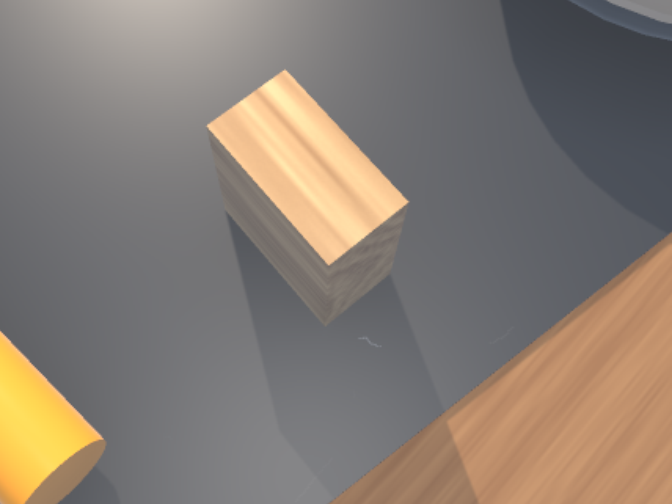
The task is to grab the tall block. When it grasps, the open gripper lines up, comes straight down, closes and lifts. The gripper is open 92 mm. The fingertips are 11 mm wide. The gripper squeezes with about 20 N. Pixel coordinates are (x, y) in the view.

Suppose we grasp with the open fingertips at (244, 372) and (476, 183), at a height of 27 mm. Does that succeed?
Yes.
